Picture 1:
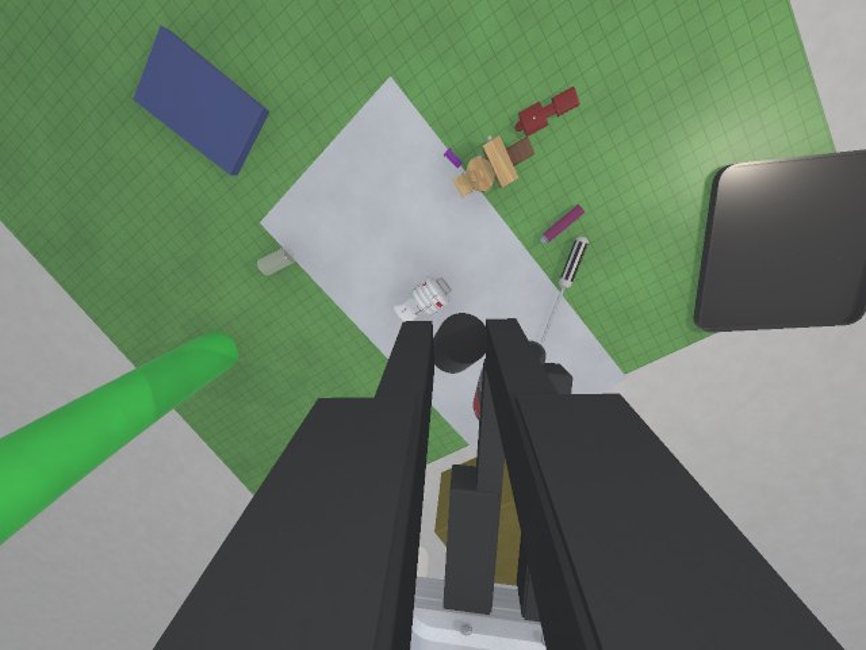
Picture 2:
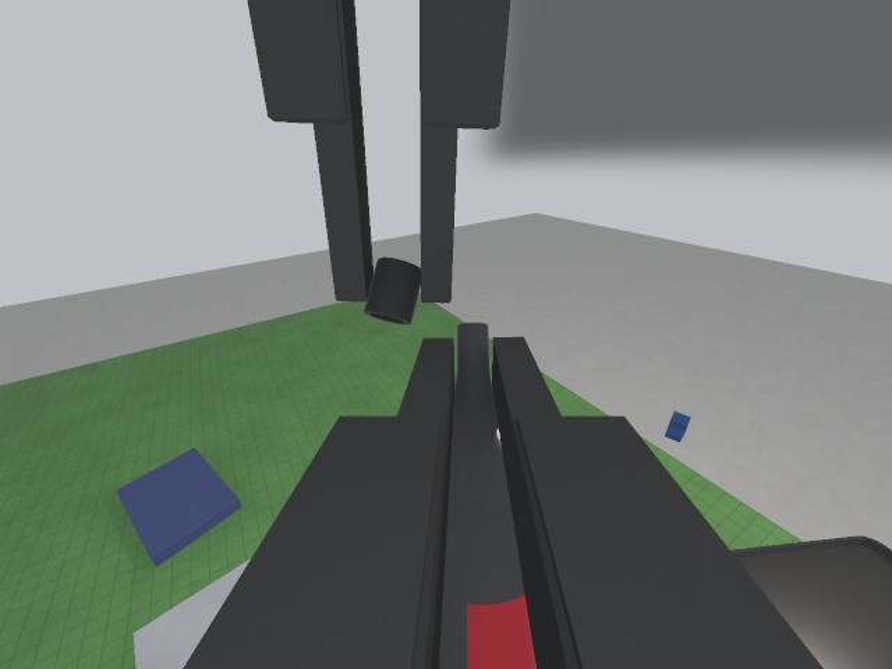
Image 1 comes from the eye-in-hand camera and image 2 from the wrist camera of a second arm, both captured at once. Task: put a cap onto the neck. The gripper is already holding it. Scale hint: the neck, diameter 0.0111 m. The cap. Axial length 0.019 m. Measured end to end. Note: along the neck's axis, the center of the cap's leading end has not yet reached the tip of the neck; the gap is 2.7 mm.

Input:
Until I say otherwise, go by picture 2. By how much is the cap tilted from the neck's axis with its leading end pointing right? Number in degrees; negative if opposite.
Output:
-13

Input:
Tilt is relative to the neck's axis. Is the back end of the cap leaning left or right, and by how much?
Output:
Right, 13°

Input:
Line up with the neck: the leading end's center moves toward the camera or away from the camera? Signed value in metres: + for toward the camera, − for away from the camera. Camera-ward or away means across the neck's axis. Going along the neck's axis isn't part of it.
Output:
0.0014

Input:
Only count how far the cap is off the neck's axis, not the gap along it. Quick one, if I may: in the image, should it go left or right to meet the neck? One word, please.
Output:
right

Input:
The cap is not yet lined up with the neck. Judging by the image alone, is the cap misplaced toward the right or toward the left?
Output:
Toward the left

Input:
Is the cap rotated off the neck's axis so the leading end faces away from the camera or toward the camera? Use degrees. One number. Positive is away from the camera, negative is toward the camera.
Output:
4
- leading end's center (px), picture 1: [451, 350]
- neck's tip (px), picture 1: [531, 354]
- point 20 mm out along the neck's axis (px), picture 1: [543, 337]
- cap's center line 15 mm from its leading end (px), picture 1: [461, 341]
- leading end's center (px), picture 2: [387, 318]
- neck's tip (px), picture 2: [472, 325]
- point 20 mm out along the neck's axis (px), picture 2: [471, 271]
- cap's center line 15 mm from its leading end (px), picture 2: [397, 278]
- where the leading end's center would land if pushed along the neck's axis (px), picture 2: [387, 325]
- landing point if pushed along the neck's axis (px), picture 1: [451, 352]
